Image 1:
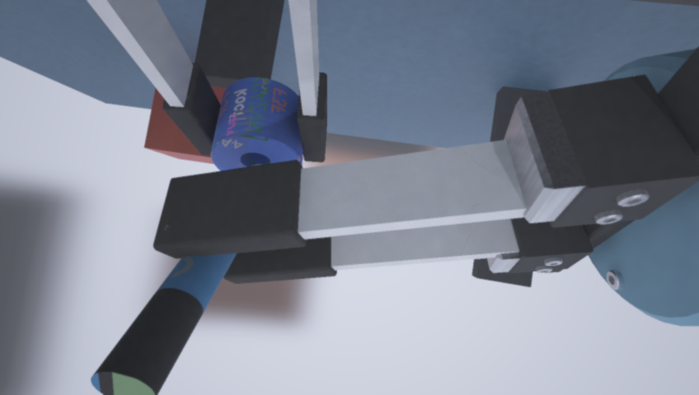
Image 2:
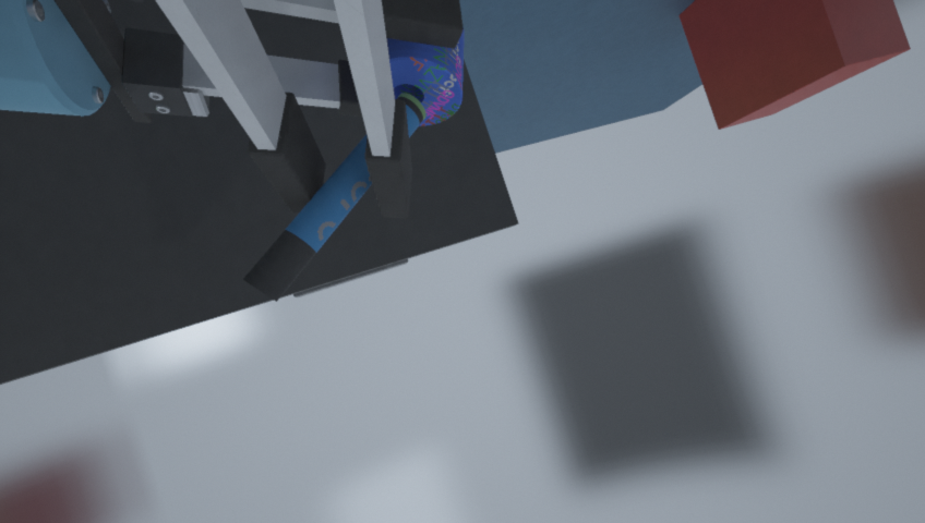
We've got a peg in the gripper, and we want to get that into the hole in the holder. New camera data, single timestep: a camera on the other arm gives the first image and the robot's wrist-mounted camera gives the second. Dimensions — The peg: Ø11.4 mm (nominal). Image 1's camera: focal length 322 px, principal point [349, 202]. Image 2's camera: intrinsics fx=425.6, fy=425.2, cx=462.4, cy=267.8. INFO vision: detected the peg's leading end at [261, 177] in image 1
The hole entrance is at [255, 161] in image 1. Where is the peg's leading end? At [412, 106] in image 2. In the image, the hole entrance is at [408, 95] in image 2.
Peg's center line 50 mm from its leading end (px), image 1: [201, 270]
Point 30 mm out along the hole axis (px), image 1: [246, 232]
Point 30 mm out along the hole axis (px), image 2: [402, 168]
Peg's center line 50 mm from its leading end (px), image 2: [323, 214]
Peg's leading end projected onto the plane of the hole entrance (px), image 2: [413, 91]
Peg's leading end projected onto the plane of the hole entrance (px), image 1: [263, 163]
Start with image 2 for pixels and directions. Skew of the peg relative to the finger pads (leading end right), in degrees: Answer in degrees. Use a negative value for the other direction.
31
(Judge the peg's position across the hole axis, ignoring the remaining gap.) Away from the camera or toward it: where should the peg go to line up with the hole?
Away from it
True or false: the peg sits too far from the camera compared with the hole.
False
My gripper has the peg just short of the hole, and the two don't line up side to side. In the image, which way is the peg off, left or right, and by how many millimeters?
Right, 1.9 mm
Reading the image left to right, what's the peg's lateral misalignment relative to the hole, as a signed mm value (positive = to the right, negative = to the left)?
+1.9 mm
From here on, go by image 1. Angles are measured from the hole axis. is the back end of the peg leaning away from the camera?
no
